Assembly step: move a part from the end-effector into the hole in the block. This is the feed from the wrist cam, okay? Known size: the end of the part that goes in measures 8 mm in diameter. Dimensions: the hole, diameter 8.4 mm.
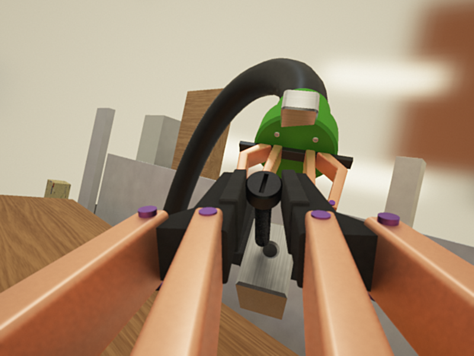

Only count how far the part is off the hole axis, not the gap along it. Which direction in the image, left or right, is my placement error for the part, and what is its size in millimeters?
Left, 4 mm
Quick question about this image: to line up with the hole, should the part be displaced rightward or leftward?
It should be displaced rightward.
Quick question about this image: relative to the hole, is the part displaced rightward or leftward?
It's displaced leftward.
